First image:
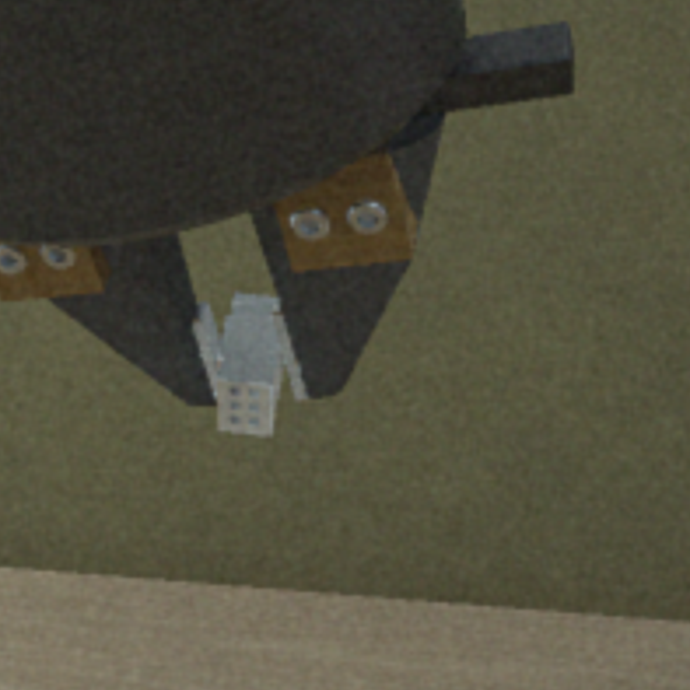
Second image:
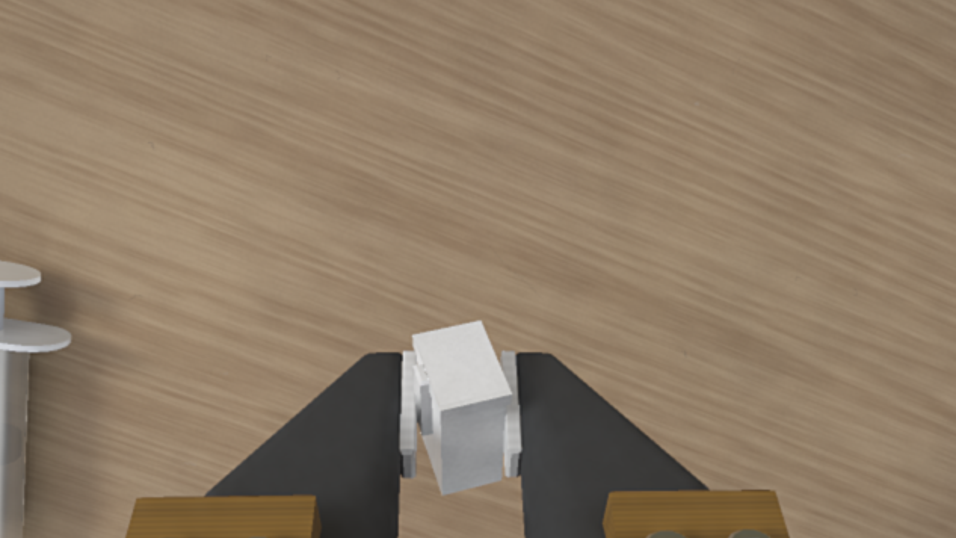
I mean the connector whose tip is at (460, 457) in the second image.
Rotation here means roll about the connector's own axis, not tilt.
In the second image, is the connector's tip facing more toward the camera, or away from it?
away
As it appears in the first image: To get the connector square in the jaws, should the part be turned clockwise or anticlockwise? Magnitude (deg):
anticlockwise, 16°
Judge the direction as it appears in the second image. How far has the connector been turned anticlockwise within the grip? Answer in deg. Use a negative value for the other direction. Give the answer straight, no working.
16
